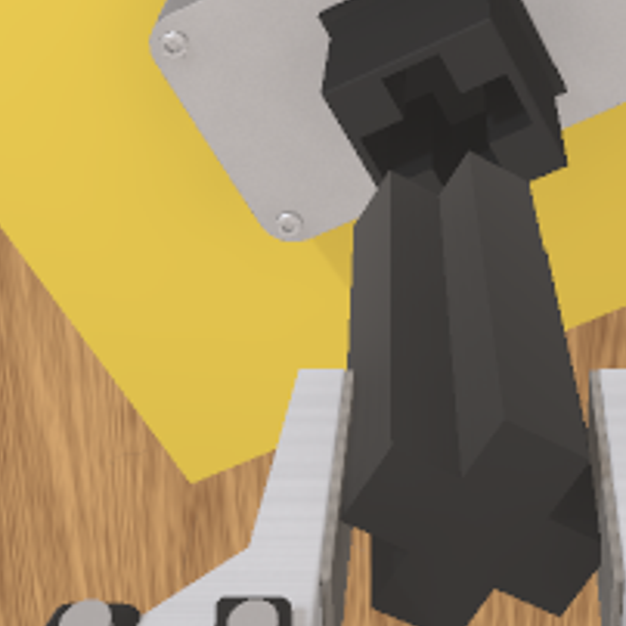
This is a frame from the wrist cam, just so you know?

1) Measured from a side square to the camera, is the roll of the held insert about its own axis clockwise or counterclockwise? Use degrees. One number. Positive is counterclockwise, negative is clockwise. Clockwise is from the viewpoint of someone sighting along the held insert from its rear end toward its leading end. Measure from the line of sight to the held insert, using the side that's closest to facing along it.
-36

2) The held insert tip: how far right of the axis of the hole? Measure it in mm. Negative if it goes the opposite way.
0

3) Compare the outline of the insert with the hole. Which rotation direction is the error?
Counterclockwise

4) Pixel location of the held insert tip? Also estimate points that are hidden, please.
[451, 238]

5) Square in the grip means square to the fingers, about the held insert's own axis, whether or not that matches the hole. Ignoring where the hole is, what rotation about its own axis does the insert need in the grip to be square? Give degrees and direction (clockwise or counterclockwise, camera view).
31° counterclockwise

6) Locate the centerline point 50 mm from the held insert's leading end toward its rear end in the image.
[473, 476]

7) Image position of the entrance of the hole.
[446, 131]

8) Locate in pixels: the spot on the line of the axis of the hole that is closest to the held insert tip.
[448, 227]

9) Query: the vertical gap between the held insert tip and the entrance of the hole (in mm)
28 mm

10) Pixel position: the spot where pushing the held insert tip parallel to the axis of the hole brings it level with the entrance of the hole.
[448, 141]

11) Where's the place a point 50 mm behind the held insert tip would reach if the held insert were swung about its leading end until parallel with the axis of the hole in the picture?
[458, 499]

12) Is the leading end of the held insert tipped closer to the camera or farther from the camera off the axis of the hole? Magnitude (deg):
Farther, 4 degrees

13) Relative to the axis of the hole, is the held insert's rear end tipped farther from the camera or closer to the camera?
Closer

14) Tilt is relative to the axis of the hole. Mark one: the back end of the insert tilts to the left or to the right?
right

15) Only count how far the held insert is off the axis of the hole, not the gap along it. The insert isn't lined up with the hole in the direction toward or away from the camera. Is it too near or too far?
Too far

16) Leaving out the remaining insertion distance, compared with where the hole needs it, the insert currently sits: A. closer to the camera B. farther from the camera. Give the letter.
B
